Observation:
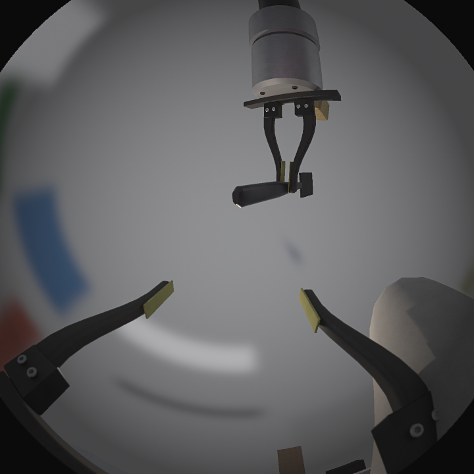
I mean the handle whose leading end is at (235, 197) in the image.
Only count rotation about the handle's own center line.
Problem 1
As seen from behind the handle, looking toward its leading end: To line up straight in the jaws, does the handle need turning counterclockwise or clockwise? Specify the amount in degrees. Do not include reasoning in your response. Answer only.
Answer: Counterclockwise, 8°

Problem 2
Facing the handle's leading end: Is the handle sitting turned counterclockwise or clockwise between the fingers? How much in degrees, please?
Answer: Counterclockwise, 8°

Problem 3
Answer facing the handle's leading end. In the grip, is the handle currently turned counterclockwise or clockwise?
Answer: Counterclockwise
